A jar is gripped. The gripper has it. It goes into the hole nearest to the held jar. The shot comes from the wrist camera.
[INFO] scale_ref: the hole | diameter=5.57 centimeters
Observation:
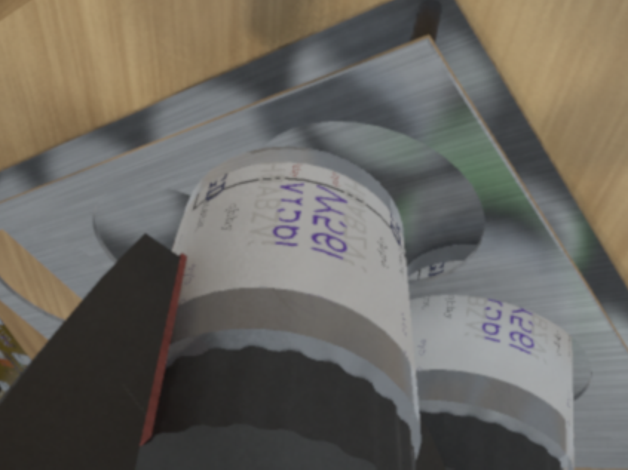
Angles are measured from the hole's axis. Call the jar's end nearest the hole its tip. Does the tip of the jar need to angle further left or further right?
Further right
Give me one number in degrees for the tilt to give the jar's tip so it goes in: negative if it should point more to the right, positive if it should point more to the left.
-9°
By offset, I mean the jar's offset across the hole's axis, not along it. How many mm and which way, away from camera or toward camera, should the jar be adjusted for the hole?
6.0 mm away from the camera.
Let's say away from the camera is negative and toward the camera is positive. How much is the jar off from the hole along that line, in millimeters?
+6.0 mm
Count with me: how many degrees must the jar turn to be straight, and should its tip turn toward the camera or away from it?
12 degrees, toward the camera.
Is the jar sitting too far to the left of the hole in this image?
Yes
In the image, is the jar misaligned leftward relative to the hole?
Yes
